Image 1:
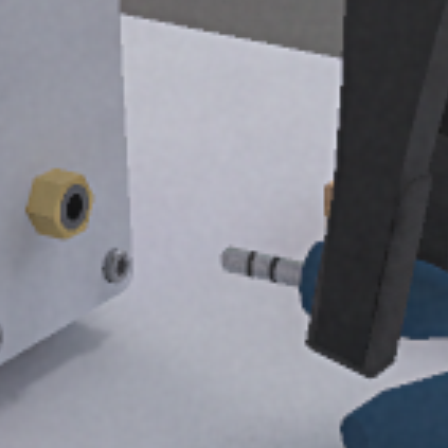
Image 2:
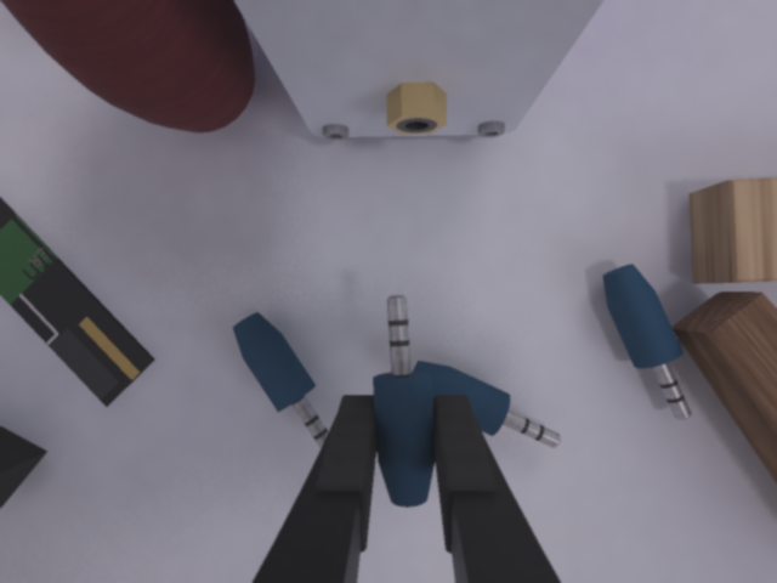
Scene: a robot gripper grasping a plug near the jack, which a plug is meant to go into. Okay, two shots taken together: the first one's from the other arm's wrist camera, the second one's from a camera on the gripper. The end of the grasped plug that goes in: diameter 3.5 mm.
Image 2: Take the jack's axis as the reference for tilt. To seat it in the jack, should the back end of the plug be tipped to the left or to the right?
left
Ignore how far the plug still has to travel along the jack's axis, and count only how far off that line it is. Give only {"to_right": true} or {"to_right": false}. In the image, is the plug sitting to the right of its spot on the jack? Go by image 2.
{"to_right": false}
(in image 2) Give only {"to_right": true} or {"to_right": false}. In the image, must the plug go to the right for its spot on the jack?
{"to_right": true}
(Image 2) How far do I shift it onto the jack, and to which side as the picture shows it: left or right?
3.6 mm to the right
